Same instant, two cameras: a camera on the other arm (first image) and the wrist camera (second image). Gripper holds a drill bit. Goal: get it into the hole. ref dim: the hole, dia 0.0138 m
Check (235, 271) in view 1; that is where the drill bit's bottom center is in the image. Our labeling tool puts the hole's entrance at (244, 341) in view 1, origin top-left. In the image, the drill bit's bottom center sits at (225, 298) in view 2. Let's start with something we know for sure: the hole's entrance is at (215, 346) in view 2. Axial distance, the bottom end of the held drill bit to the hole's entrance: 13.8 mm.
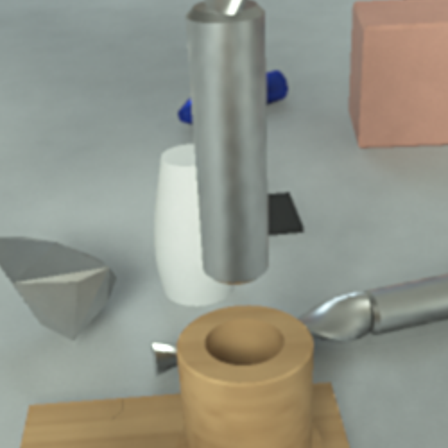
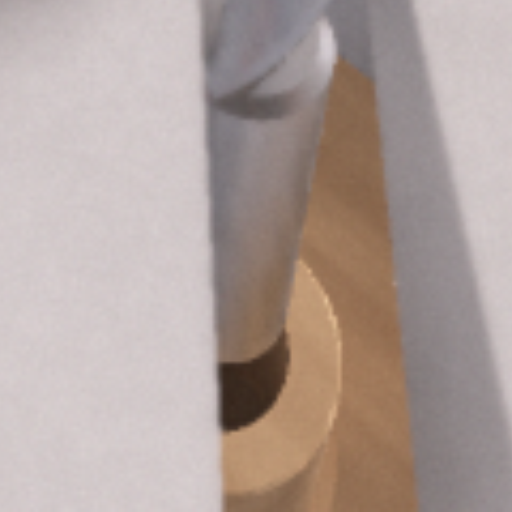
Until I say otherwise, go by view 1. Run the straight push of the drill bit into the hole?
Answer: Yes. It's lined up and straight, so push it straight in.
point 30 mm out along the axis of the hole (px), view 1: (237, 182)
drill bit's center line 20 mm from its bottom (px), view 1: (231, 157)
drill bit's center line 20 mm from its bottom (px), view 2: (238, 188)
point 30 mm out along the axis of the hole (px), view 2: (233, 196)
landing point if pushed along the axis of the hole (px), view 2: (218, 361)
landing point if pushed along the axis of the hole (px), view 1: (238, 339)

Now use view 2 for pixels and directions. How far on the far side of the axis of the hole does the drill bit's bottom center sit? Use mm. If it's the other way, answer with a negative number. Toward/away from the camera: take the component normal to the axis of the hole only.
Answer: -1
